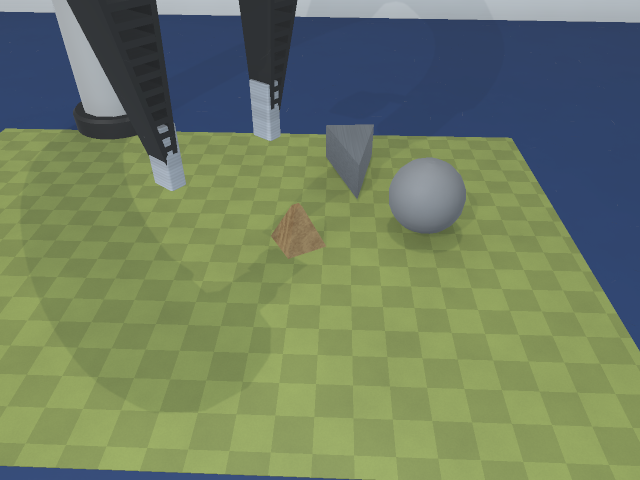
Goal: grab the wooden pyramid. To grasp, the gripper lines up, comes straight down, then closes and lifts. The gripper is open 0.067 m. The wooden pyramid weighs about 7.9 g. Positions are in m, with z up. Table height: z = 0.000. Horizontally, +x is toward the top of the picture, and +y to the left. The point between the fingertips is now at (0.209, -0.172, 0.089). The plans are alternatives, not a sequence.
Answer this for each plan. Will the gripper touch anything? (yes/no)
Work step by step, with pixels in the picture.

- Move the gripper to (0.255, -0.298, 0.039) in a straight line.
Path of the gripper's tip: (222, 157) to (410, 187)
Height above the table: 0.089 m to 0.039 m
After 0.109 m, a finger hits the ball at (409, 163).
Answer: yes

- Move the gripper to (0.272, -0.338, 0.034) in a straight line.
Path of the gripper's tip: (222, 157) to (458, 182)
Height above the table: 0.089 m to 0.034 m
After 0.117 m, a finger hits the ball at (417, 159).
Answer: yes

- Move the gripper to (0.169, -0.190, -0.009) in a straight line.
Path of the gripper's tip: (222, 157) to (257, 318)
Height above the table: 0.089 m to -0.009 m
After 0.097 m, a finger hits the table at (282, 274).
Answer: yes
